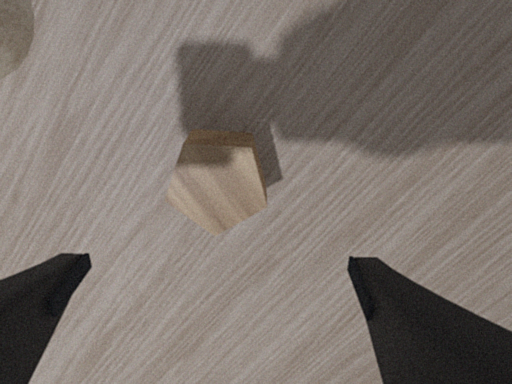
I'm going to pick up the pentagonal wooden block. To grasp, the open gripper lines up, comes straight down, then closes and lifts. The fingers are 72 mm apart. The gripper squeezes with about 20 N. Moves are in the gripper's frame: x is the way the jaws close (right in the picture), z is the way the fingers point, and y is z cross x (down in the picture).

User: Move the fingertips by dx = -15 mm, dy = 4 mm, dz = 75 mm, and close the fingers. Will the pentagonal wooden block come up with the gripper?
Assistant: Yes.

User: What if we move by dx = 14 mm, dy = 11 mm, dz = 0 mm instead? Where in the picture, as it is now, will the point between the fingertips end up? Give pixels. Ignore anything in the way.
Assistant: [267, 292]

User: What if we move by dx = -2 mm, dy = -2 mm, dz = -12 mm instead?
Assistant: [207, 281]
